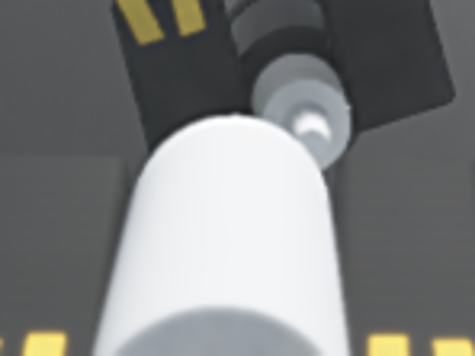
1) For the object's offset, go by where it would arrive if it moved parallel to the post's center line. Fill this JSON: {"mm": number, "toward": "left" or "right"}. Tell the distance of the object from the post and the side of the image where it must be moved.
{"mm": 7.2, "toward": "right"}

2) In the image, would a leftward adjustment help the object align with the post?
No

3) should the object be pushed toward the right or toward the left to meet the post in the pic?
toward the right

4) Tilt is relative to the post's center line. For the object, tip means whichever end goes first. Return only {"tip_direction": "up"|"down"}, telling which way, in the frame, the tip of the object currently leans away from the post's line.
{"tip_direction": "up"}

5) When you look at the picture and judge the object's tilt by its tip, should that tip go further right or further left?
The tip should go further left.
